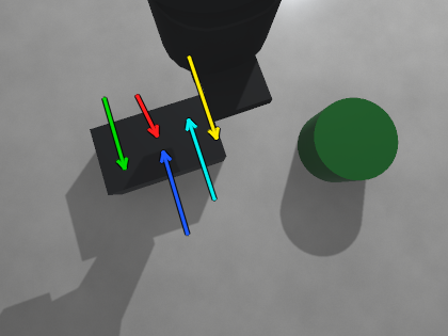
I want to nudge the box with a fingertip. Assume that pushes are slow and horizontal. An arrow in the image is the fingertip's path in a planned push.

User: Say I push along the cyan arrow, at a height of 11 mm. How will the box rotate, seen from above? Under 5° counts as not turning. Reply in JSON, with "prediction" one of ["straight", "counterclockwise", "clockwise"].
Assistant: {"prediction": "counterclockwise"}
